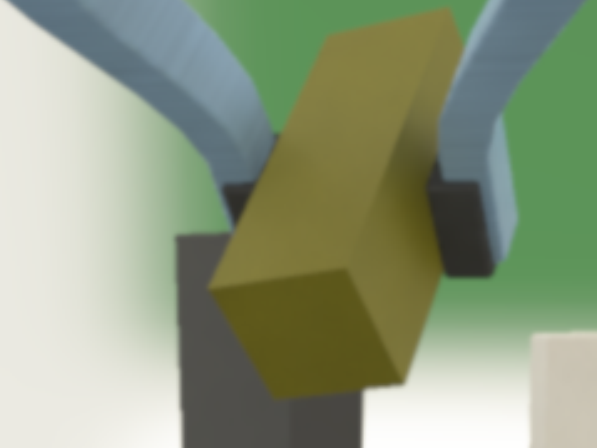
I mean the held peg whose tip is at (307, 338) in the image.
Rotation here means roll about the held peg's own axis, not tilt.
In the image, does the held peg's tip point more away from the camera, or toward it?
toward

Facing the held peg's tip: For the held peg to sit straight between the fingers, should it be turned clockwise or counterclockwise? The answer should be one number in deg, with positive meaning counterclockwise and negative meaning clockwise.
-10.5
